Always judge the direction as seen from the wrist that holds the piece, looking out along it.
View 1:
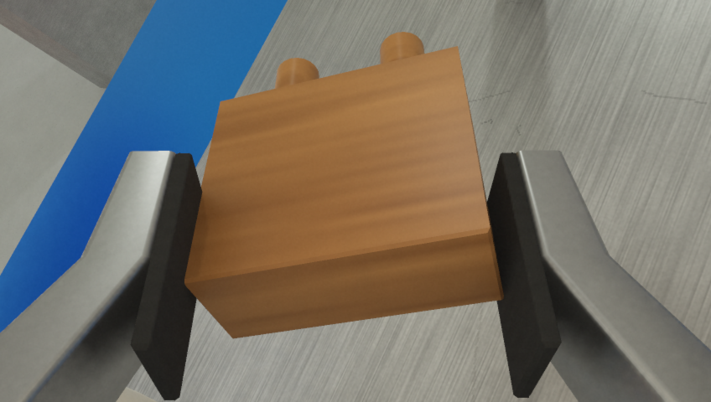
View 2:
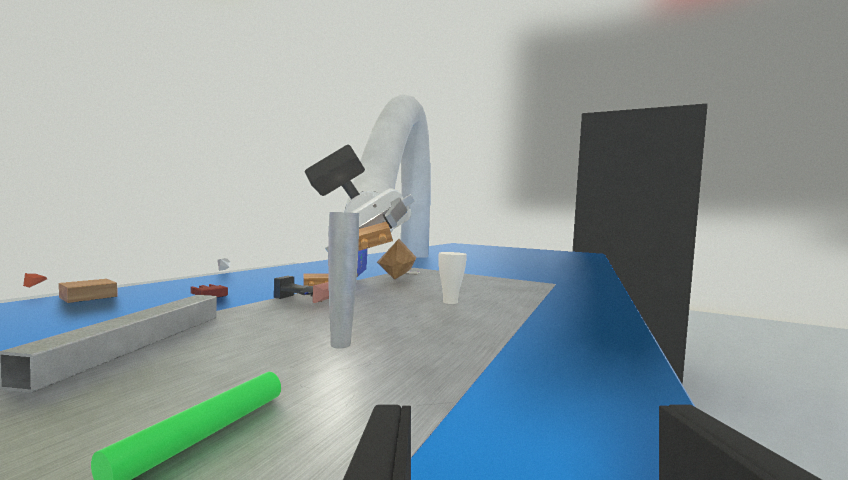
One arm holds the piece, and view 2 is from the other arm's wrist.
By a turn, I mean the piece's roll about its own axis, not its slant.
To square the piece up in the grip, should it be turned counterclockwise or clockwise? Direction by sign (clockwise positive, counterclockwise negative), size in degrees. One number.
16.6
